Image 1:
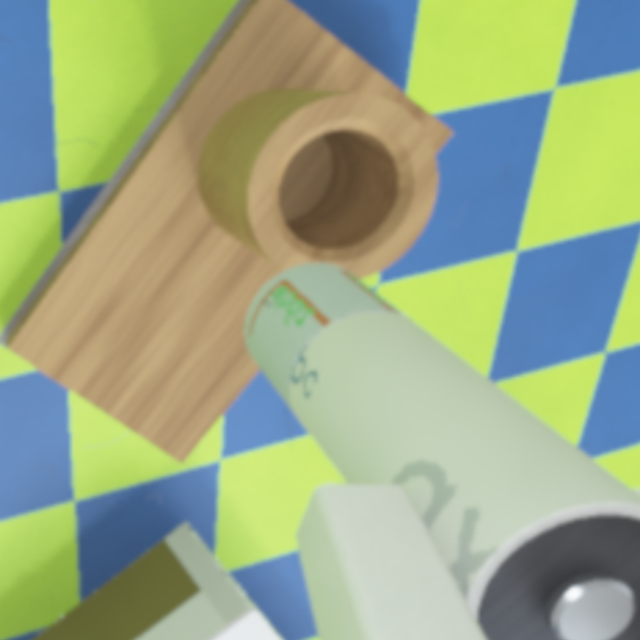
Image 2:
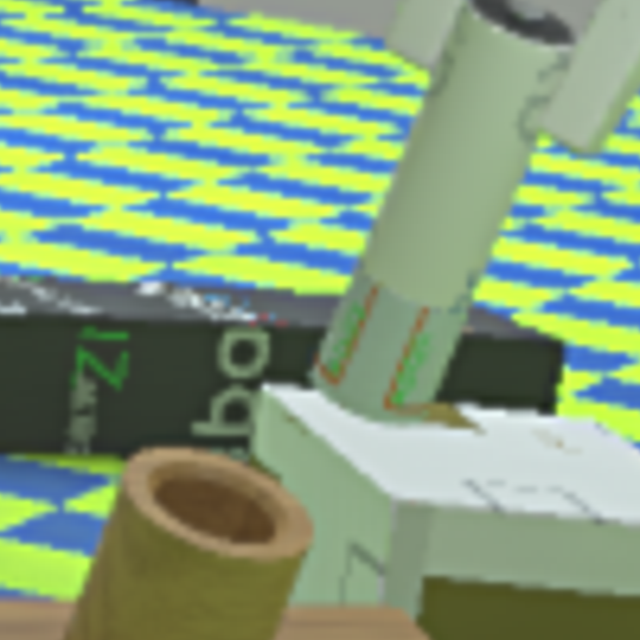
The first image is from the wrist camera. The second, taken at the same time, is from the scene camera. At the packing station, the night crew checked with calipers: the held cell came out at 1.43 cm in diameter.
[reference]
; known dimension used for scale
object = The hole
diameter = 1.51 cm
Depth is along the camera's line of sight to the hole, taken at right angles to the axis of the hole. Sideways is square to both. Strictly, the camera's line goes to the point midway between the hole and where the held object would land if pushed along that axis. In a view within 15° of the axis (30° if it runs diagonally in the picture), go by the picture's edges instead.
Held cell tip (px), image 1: (306, 322)
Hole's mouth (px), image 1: (342, 192)
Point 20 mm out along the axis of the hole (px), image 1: (417, 217)
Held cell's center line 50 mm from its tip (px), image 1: (582, 603)
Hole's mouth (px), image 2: (218, 502)
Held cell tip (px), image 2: (366, 399)
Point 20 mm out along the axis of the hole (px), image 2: (272, 358)
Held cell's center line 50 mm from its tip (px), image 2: (522, 17)
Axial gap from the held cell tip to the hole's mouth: 14.9 mm
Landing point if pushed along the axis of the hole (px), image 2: (326, 505)
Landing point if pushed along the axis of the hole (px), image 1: (266, 291)
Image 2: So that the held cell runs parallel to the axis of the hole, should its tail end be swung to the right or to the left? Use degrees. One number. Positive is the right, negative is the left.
-1
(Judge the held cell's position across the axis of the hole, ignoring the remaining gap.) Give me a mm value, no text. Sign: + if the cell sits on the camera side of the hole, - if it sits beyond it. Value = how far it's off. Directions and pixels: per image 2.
-9.3
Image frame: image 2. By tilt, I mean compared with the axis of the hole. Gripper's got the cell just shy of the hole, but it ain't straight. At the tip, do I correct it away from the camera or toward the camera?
Away
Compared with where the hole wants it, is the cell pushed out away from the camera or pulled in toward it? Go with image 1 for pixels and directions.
Pulled in
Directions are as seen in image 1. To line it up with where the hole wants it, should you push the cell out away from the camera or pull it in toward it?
Push out
